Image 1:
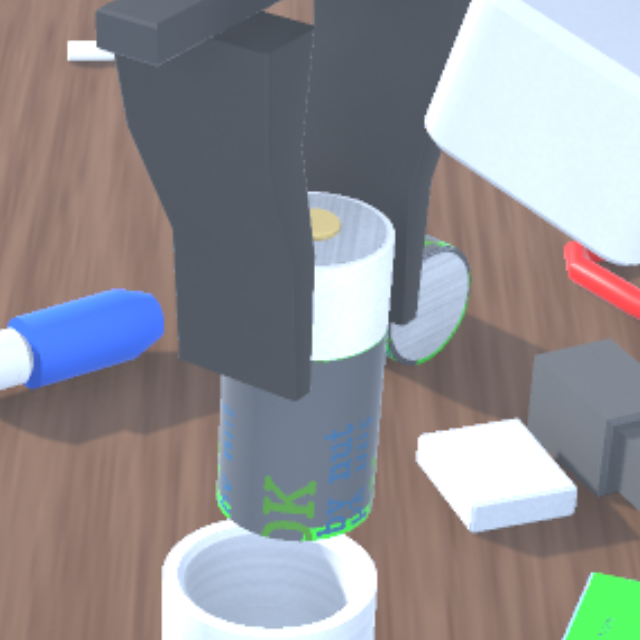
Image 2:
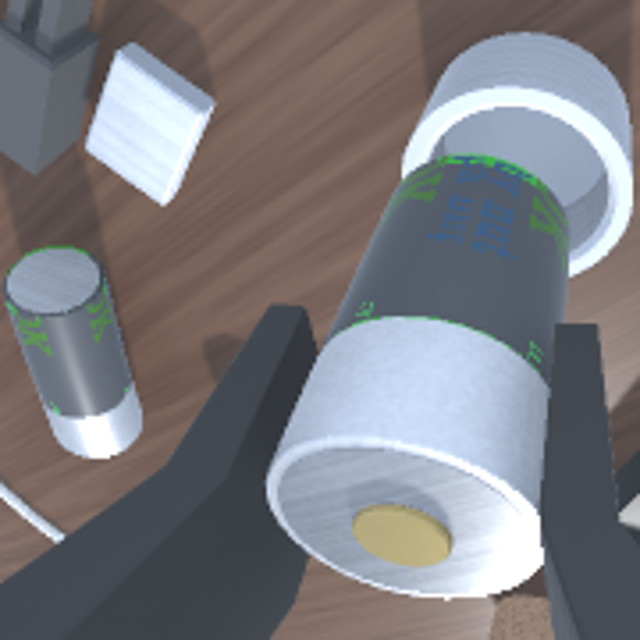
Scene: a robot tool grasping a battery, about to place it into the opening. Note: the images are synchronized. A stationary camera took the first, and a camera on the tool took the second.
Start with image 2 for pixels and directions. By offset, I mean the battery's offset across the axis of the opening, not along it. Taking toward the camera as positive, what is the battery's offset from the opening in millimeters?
0.9 mm
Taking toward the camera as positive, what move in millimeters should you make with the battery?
-0.9 mm
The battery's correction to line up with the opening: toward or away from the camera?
Away
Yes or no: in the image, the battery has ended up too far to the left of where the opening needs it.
Yes
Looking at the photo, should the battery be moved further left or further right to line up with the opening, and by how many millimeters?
Further right, 4.1 mm
